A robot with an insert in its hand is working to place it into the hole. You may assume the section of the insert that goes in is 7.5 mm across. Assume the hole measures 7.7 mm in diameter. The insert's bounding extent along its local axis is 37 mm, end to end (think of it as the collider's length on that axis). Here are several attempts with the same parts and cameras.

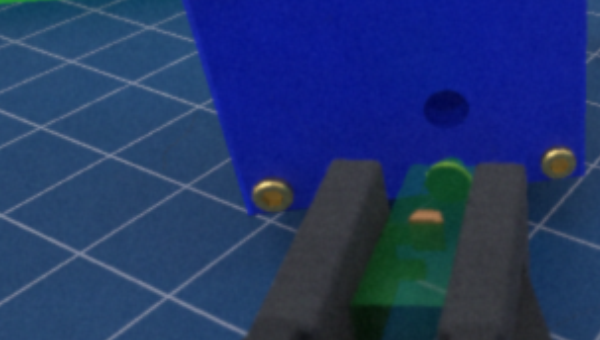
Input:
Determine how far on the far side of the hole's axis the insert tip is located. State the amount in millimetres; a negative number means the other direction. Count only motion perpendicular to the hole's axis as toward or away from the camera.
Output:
+5.6

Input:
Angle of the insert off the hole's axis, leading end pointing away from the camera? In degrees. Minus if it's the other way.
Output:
0

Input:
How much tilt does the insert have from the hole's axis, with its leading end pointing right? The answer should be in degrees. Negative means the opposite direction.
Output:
+14
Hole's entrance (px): (446, 109)

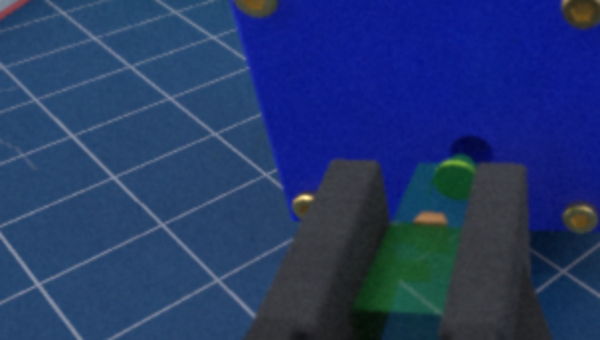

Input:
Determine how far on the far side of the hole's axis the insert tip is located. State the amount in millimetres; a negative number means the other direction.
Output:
-3.0

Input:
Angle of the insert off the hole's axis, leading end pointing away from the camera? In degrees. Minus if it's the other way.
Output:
-2

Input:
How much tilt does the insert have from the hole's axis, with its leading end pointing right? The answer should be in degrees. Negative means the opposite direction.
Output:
+1
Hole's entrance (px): (472, 153)

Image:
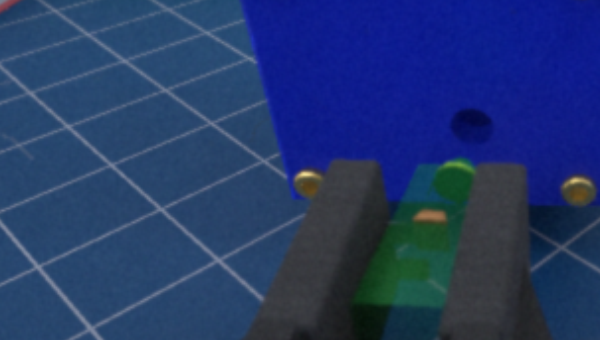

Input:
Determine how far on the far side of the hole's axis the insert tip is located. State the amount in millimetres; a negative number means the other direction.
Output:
0.0

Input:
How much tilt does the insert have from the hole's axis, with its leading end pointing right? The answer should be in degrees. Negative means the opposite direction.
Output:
+2
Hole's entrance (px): (472, 127)

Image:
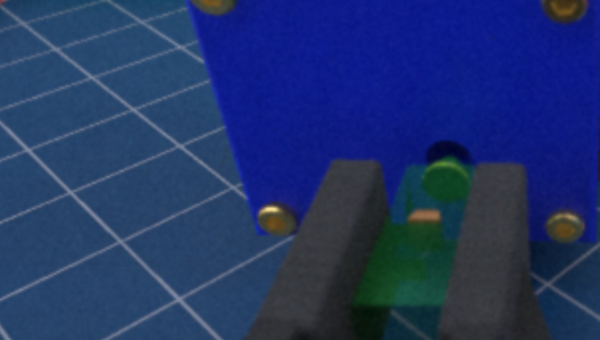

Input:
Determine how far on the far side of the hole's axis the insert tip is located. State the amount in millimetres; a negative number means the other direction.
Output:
+1.2

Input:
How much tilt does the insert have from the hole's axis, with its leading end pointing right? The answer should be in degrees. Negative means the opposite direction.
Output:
-1
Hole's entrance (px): (448, 159)
